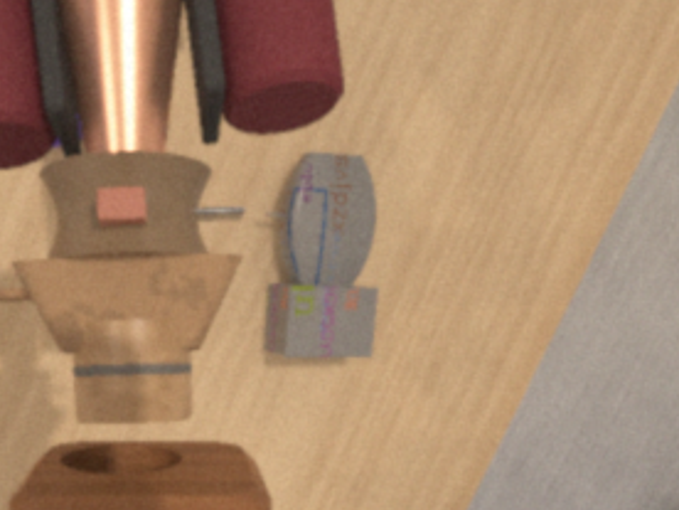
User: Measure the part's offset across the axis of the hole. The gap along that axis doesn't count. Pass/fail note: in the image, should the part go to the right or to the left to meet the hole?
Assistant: To the left

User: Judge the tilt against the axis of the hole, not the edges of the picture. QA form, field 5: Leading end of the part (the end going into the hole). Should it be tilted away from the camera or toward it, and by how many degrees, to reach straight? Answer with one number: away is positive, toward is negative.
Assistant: 8°

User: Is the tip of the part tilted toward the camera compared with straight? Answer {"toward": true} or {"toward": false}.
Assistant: {"toward": true}
